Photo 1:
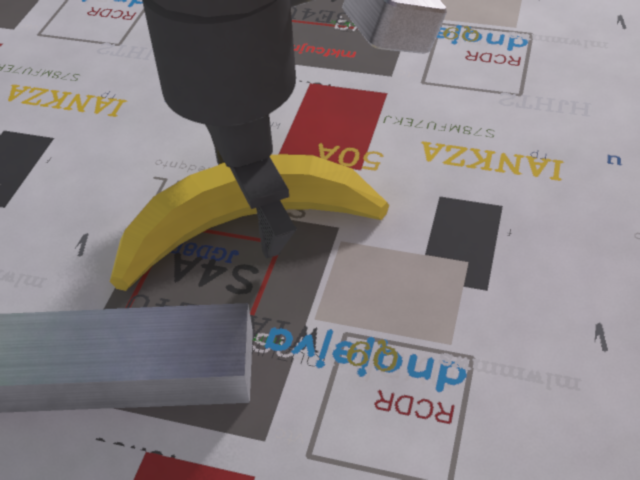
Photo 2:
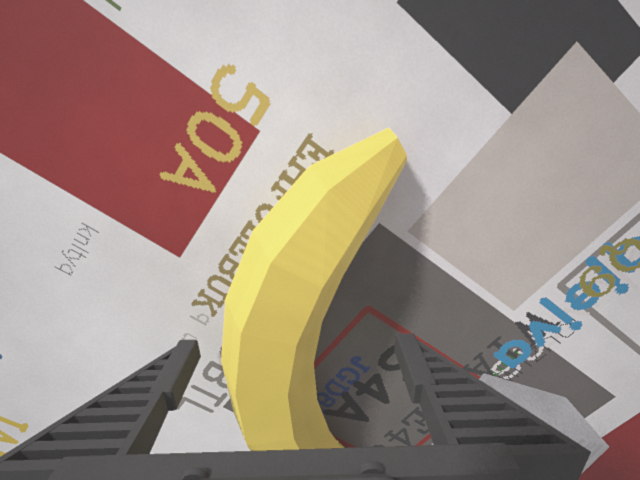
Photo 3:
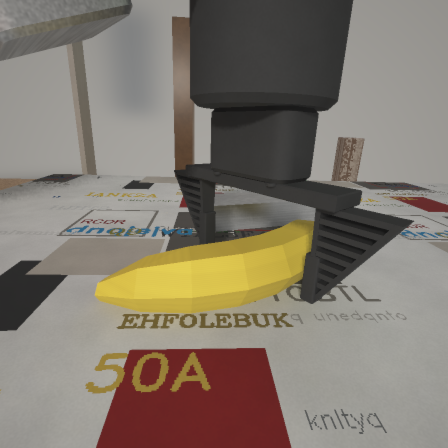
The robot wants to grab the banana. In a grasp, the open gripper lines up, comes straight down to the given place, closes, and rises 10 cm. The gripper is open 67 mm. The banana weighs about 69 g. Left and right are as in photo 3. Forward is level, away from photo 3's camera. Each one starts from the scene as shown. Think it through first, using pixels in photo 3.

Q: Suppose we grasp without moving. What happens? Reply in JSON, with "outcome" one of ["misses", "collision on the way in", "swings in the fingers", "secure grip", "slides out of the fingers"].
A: Open fingertips: (210, 246) and (304, 295)
Their height above the table: 8 mm
Way in: clear.
The fingers overlap it by 18 mm from their tips.
Width at the pads: 31 mm
Once gripped, the pads press on it about 5° from head-on.
Weight: about 69 g
Center of mass: (256, 259), 12 mm horizontally from the middle of where it's gripped
The pads can hold that.
Answer: {"outcome": "secure grip"}

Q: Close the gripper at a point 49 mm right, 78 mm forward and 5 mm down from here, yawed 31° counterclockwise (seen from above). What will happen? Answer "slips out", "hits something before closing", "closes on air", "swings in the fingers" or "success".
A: Open fingertips: (260, 223) and (347, 234)
Their height above the table: 4 mm
Way in: a finger hits the steel bar at (261, 202).
Answer: hits something before closing

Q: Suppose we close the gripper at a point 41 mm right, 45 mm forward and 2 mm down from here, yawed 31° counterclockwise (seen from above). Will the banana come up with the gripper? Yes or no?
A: Open fingertips: (255, 233) and (357, 248)
Their height above the table: 7 mm
Way in: clear.
The fingers overlap it by 15 mm from their tips.
Width at the pads: 24 mm
Once gripped, the pads press on it about 5° from head-on.
Weight: about 69 g
Center of mass: (256, 259), 58 mm horizontally from the middle of where it's gripped
The pads can hold that.
Answer: Yes
